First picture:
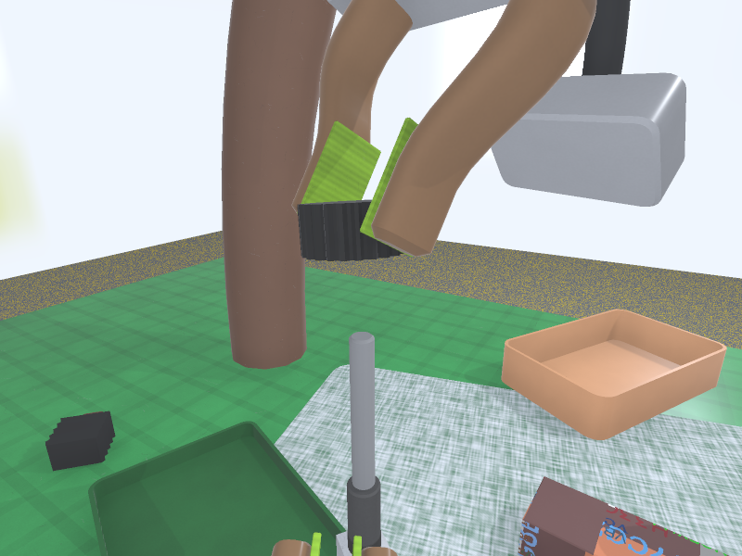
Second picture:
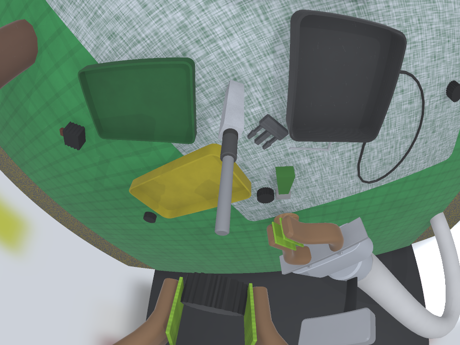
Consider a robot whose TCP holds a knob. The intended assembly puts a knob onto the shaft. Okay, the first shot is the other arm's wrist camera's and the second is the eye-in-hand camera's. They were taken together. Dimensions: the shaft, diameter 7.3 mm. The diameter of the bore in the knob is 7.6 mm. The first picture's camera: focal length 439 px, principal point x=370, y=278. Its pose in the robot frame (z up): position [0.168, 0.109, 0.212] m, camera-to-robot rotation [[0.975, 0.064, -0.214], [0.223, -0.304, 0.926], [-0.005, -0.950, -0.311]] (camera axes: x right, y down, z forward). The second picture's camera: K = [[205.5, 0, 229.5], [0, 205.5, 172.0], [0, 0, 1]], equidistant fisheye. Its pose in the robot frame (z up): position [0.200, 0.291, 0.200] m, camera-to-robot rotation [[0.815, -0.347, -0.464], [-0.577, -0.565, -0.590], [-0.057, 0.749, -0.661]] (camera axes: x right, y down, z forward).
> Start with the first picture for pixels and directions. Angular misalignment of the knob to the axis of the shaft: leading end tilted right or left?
Right

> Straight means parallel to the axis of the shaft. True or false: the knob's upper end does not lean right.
true

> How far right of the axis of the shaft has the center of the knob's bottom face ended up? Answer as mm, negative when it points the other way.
-1.3

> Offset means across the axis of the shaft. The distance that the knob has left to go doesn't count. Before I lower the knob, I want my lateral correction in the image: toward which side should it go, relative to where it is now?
The right.

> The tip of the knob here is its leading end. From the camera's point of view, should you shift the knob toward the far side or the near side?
The far side

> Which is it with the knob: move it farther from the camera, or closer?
Move it farther from the camera, 1.0 mm.

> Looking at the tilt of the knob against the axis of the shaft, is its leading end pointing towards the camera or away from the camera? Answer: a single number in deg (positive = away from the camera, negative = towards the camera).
-7.0

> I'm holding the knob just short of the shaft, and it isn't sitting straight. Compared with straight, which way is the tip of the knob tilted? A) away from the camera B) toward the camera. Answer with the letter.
B

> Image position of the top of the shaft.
x=361, y=335

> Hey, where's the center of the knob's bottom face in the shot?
x=355, y=252

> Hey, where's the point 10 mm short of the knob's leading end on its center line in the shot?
x=353, y=214

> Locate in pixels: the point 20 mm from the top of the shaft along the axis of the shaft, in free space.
x=360, y=268

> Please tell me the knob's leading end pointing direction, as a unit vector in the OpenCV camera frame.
[0.05, 0.98, 0.19]

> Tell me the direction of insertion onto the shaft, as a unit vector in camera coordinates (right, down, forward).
[0.01, 0.95, 0.31]

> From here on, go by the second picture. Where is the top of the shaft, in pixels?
x=221, y=233

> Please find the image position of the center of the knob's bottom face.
x=217, y=282

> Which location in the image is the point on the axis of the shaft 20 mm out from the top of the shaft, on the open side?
x=218, y=272

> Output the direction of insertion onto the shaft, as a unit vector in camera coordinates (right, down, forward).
[0.06, -0.75, 0.66]

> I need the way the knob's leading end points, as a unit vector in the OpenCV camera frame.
[0.18, -0.71, 0.69]

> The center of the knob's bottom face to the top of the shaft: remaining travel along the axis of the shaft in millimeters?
24.6 mm

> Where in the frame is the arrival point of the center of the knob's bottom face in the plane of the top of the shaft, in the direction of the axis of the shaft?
x=221, y=234

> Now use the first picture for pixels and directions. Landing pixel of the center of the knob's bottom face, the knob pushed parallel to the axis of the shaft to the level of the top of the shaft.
x=356, y=337
